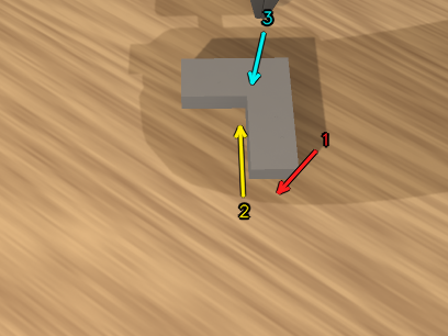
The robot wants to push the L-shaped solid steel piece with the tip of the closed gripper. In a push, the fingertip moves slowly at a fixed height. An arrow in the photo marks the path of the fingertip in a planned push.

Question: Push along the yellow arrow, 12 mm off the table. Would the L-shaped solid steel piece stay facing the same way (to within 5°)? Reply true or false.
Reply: true
